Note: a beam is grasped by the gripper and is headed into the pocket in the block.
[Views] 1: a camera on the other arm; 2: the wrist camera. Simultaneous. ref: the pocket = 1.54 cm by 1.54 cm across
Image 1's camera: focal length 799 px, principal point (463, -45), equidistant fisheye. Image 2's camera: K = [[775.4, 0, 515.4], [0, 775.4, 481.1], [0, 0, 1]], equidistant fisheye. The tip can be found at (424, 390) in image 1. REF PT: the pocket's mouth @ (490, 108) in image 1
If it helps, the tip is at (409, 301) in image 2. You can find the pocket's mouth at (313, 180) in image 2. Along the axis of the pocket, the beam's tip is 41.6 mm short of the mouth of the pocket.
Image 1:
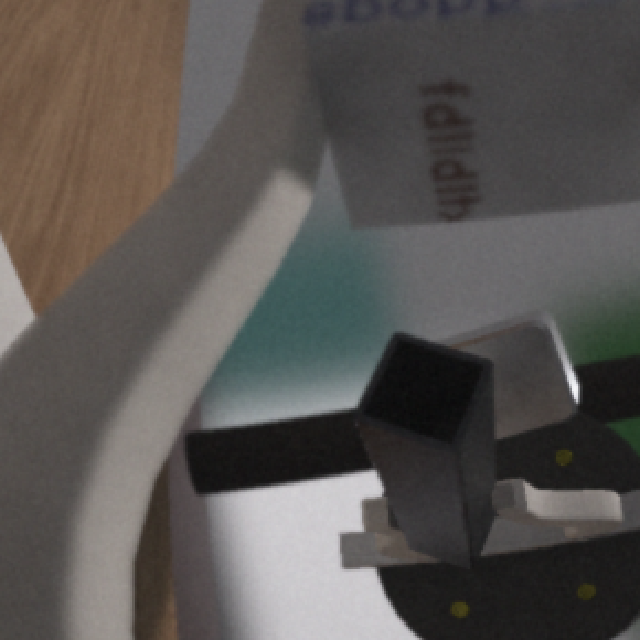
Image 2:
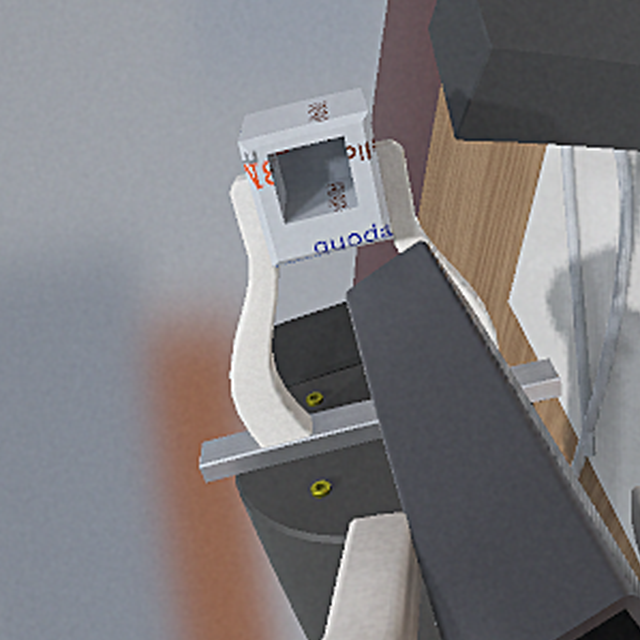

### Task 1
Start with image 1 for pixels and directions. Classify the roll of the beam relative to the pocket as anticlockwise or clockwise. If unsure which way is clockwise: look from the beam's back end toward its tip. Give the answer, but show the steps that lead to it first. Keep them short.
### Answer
Across its tip, its midline runs from (373, 373) to (477, 407)
Matched to the pocket, that would run from (368, 391) to (480, 387)
So it's rolled about 23° anticlockwise
So: Anticlockwise
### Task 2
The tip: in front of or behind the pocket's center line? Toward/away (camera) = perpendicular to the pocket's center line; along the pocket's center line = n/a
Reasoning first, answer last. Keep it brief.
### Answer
Image 1: tip at (424, 390), pocket at (490, 108)
Image 2: tip at (409, 301), pocket at (313, 180)
Let g be the gap along the axis, d the offset away from image 1's camera, and s the offset to the right in image 1
s ≈ -13.1 mm
In image 1 it looks 37.6 mm out along the axis: 0.77 g - 0.64 d - 0.06 s = 37.6
In image 2 it looks 20.0 mm out along the axis: 0.33 g - 0.94 d + 0.06 s = 20.0
Solving: g = 41.6 mm, d = -7.5 mm
So: In front
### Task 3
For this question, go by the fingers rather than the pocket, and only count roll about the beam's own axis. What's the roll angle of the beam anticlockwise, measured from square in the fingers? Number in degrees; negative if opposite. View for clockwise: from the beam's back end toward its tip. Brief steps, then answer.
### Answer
Across its tip, its midline runs from (373, 373) to (477, 407)
Square in the fingers, that would run from (368, 393) to (480, 386)
So it's rolled about 24° anticlockwise
So: +24
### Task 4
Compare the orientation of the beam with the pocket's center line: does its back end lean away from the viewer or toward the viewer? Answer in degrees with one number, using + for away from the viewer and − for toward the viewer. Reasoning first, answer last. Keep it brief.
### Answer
Tip at (424, 390)
50 mm back along its center line: (445, 495)
If it were straight, that would be at (460, 517)
The difference has a component of 23.6 px away from the viewer
At about 4.71 px/mm, that's 23.6 / 4.71 = 5.0 mm
Its back end leans asin(5.0 / 50) = 6° that way, so its tip points toward the viewer
So: +6
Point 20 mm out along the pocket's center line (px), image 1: (502, 232)
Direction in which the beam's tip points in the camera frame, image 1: [-0.04, -0.82, -0.56]
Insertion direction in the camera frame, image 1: [-0.09, -0.87, -0.48]
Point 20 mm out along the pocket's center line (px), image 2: (315, 217)
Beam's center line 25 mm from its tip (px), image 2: (441, 373)
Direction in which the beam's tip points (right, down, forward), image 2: [-0.28, -0.57, 0.77]
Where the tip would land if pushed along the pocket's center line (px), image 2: (382, 206)
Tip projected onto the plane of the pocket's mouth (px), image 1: (370, 176)
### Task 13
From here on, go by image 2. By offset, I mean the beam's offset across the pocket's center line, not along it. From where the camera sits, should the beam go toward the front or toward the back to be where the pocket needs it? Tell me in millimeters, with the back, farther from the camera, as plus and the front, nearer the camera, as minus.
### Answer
-8.3 mm
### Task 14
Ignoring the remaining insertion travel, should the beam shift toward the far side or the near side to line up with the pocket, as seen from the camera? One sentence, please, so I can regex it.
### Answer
It should shift toward the near side.
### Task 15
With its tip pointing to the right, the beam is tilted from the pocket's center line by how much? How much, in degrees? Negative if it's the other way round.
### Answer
-3
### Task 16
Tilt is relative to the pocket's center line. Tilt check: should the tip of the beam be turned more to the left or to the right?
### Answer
right
